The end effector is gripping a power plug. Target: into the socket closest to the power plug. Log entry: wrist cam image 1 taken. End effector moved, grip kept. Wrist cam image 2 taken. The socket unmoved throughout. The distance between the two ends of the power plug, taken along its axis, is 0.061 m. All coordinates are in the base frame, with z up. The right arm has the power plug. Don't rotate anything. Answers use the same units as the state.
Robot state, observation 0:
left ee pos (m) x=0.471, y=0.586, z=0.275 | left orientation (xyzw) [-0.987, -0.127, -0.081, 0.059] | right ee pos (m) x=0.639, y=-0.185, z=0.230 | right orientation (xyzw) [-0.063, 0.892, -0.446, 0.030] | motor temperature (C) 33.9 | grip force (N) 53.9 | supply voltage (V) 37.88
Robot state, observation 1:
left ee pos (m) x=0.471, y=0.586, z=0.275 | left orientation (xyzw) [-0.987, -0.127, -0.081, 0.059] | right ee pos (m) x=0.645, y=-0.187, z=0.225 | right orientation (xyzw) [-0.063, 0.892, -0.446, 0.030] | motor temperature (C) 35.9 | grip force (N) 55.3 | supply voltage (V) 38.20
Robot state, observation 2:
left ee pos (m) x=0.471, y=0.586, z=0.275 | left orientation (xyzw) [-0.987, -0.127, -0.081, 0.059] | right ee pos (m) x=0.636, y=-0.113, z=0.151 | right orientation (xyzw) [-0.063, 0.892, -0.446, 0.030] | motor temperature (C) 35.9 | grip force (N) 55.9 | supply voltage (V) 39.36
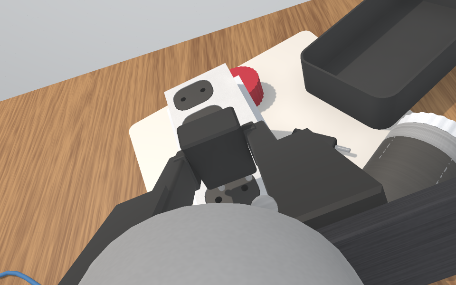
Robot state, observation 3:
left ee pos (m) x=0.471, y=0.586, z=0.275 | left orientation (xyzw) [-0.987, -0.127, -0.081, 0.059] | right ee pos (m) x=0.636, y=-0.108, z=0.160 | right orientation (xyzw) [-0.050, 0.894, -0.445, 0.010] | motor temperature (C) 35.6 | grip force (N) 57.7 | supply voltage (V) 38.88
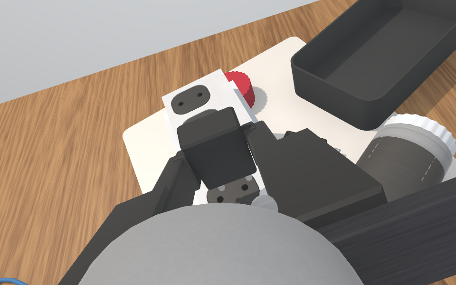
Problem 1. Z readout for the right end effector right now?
0.160
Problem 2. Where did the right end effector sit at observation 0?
x=0.639, y=-0.185, z=0.230
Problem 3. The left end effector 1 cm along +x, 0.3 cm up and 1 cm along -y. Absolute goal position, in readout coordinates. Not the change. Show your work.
Now at x=0.471, y=0.586, z=0.275
Move by x=0.010, y=-0.010, z=0.003
x: 0.471 + 0.010 = 0.481
y: 0.586 - 0.010 = 0.576
z: 0.275 + 0.003 = 0.278
So: x=0.481, y=0.576, z=0.278
